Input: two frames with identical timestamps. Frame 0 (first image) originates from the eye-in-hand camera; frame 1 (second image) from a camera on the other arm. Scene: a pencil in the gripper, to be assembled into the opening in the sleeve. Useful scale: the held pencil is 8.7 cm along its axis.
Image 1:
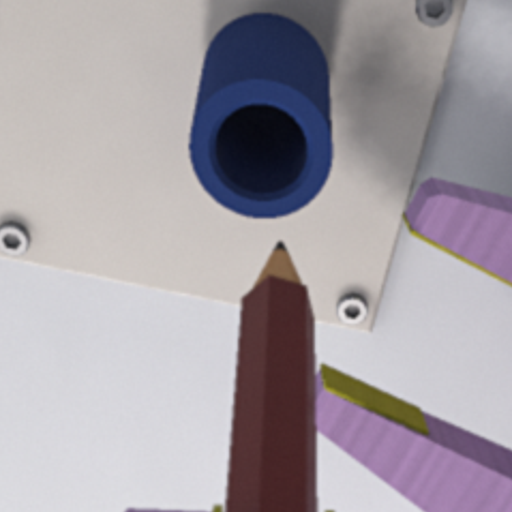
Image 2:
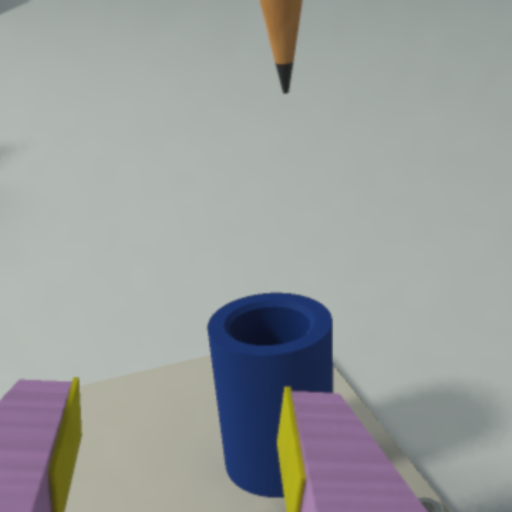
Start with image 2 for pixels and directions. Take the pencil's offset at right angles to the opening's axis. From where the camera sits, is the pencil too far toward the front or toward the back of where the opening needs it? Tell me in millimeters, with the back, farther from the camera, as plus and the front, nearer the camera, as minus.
-1 mm
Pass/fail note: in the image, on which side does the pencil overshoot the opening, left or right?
Right
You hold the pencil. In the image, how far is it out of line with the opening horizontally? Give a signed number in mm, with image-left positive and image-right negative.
-5 mm
